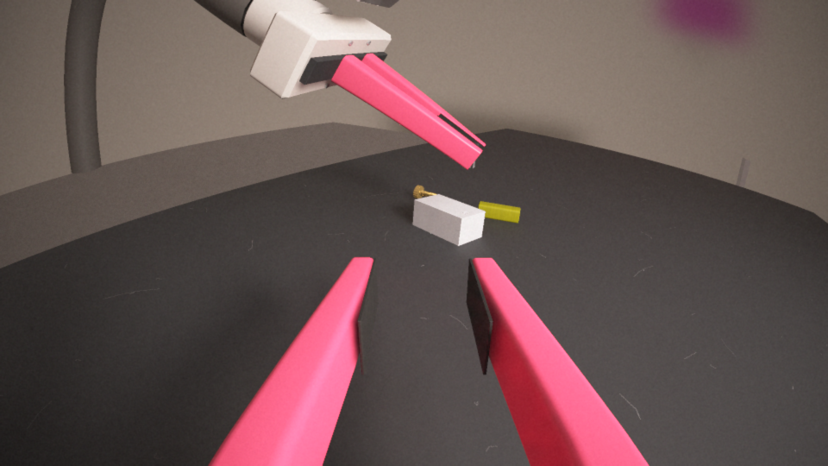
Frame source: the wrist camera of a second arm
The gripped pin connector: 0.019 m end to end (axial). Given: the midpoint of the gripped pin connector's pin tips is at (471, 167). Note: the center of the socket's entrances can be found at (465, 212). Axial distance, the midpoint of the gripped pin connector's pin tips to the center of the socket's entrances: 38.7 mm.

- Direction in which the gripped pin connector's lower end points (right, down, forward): [-0.07, 0.92, 0.39]
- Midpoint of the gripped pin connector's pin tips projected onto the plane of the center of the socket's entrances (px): (466, 213)
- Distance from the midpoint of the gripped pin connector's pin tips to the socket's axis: 1.0 mm
